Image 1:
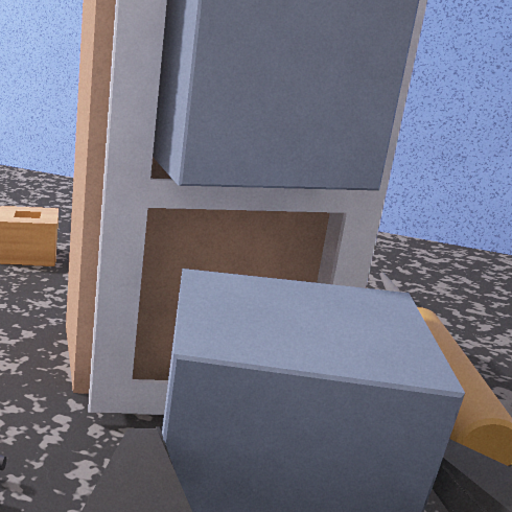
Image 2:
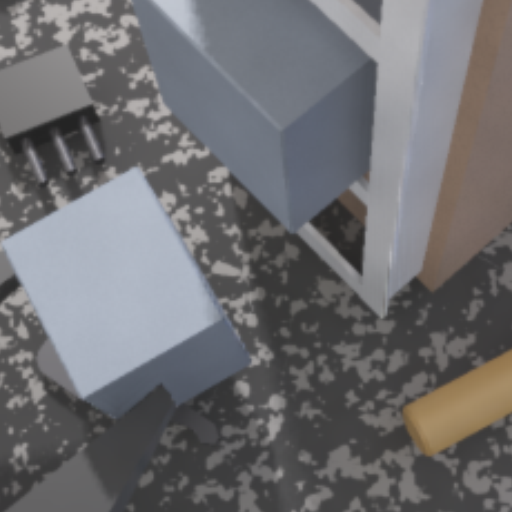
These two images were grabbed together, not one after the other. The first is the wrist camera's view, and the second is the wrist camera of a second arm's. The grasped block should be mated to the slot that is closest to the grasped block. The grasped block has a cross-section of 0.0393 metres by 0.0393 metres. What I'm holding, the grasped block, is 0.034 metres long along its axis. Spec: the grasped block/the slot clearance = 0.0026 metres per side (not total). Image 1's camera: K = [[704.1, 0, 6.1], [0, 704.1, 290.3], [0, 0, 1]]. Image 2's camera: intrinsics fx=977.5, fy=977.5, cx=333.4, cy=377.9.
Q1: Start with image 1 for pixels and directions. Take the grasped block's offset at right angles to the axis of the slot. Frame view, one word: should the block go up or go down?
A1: up
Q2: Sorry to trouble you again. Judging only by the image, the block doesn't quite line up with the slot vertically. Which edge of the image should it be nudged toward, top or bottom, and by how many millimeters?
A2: Top, 2.1 mm
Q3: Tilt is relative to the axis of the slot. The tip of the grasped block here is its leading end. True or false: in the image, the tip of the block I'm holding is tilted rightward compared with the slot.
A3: True
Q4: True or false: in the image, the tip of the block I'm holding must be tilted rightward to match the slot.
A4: False
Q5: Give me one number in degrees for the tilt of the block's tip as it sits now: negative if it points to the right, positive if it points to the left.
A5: -12.9°
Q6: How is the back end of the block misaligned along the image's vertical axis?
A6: Tilted down
